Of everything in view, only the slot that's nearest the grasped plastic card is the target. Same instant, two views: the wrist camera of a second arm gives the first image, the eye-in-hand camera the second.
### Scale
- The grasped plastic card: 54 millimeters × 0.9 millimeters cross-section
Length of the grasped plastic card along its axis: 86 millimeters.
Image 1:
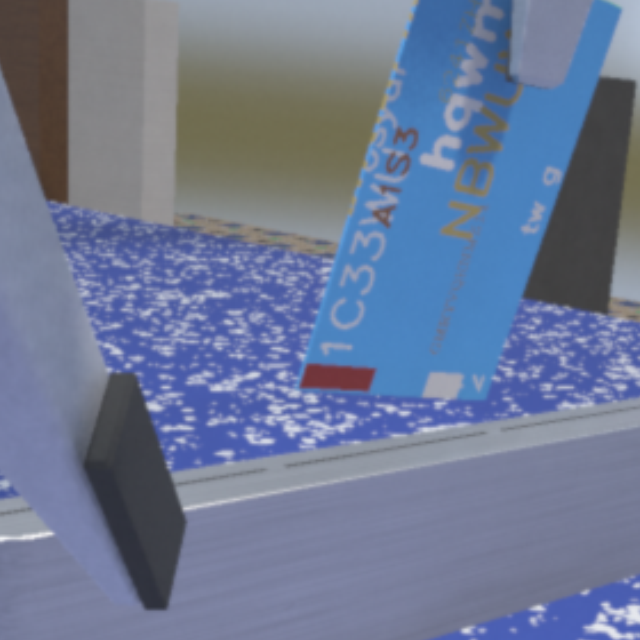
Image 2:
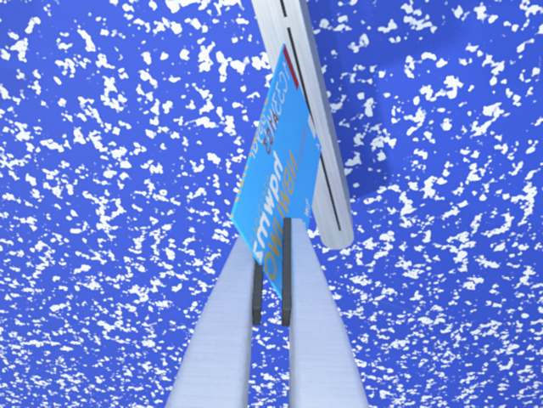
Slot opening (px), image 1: (393, 448)
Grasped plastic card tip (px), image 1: (397, 395)
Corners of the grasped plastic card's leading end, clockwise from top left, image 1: (300, 389), (477, 399), (480, 400), (303, 391)
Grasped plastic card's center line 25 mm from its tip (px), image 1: (435, 279)
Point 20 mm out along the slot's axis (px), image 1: (400, 353)
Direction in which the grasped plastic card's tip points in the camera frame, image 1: [-0.33, 0.90, 0.28]
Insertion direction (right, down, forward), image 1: [-0.10, 0.95, 0.30]
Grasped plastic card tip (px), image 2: (304, 99)
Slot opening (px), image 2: (303, 88)
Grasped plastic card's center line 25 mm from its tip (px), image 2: (295, 139)
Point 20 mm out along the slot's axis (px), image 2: (303, 109)
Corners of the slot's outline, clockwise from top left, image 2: (287, 30), (290, 29), (318, 138), (315, 139)
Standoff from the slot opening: 11.1 mm
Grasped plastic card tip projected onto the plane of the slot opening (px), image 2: (304, 88)
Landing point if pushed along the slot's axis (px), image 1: (393, 448)

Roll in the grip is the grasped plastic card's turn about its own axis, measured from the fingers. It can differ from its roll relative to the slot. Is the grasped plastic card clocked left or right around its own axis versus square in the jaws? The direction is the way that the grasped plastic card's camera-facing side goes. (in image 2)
Left

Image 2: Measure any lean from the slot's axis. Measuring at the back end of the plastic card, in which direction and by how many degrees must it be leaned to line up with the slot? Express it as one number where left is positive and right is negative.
-7.1°

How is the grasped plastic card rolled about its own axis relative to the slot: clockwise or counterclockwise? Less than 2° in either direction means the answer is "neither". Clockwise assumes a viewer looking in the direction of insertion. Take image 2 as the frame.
Counterclockwise

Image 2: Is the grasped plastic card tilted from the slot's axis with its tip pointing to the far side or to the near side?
Near side
